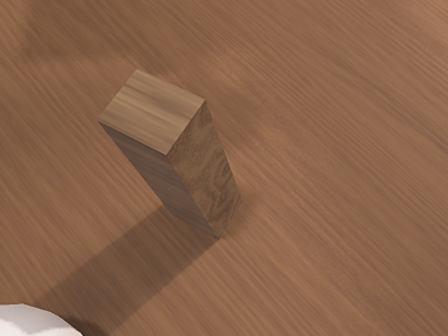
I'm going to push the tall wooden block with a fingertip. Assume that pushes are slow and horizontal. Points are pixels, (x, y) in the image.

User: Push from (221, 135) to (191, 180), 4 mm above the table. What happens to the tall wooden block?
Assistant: It slides, and turns counterclockwise by about 30° (seen from above).
